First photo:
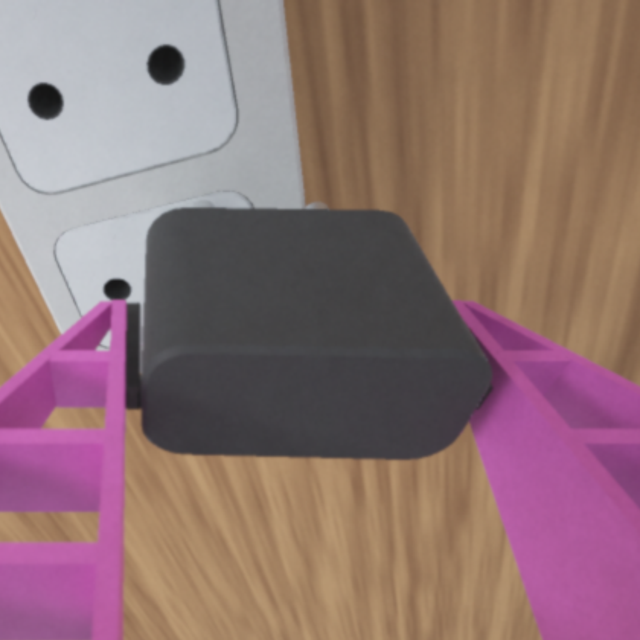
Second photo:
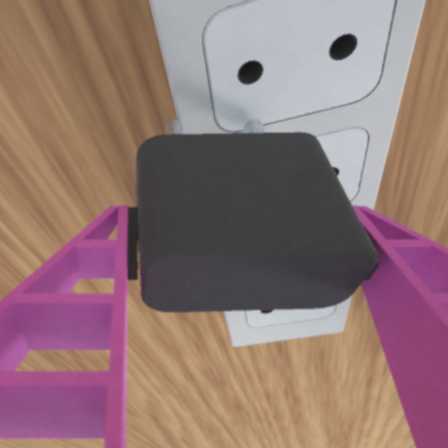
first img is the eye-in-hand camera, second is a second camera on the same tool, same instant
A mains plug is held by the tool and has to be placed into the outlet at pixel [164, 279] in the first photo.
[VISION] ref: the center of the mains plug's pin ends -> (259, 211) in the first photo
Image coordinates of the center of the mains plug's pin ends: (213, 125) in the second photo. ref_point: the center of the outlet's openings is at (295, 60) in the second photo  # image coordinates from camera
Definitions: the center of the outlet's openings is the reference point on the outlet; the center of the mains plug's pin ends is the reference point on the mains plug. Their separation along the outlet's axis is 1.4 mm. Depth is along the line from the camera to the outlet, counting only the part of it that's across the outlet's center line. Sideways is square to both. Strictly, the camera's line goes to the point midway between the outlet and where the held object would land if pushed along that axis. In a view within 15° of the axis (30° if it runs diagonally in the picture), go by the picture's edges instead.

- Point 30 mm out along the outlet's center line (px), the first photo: (167, 392)
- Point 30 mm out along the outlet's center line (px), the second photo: (343, 149)
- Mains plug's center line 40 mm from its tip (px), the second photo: (247, 258)
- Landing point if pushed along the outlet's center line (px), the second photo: (212, 122)
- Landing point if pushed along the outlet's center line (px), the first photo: (258, 207)
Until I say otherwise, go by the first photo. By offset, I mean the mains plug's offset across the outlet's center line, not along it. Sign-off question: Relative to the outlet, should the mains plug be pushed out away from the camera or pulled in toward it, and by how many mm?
Out away from the camera, 11.9 mm
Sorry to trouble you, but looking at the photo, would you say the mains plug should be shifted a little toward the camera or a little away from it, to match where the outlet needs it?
away
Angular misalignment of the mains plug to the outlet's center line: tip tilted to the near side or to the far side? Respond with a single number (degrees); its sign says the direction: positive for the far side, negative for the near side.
-1
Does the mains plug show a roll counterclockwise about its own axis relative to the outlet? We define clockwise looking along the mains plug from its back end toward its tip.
No
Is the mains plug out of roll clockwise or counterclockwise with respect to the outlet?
Clockwise
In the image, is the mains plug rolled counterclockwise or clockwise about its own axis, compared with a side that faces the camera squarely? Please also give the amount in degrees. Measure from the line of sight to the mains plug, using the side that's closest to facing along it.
Clockwise, 20°
